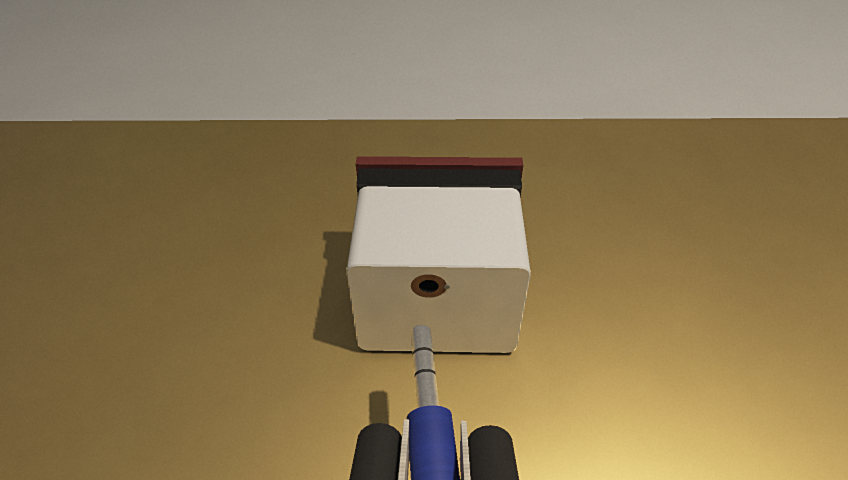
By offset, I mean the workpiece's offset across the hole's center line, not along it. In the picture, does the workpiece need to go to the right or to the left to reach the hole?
It needs to go to the right.
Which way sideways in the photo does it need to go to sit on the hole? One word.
right
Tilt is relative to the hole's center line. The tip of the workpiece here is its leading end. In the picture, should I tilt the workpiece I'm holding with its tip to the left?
No
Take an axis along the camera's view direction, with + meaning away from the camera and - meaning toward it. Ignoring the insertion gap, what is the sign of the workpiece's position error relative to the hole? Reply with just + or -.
-
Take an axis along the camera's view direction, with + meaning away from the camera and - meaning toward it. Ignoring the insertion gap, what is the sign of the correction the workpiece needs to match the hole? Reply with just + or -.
+
